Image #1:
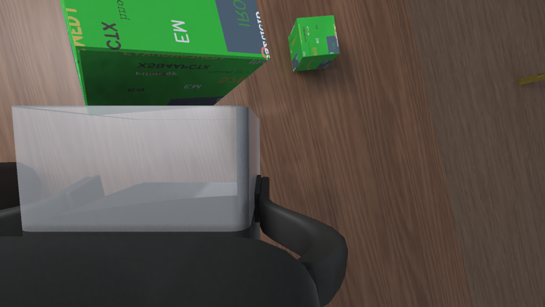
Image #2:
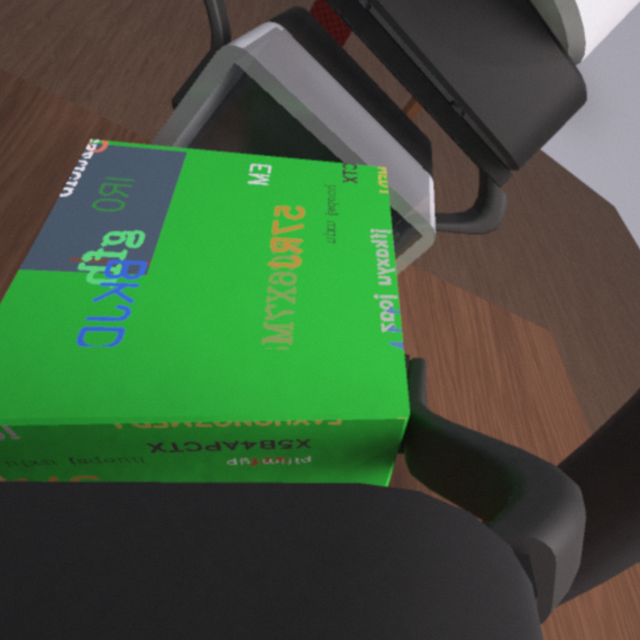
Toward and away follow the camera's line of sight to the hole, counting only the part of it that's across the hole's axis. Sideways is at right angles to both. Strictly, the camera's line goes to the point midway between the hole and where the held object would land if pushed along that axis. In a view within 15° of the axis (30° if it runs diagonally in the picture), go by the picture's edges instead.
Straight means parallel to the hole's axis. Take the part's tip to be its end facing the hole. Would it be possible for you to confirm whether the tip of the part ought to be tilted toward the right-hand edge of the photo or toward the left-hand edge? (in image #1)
It ought to be tilted toward the left-hand edge.

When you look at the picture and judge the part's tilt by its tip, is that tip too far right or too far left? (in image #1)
The tip is too far right.

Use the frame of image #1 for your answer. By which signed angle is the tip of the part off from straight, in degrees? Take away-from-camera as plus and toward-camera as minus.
-10°
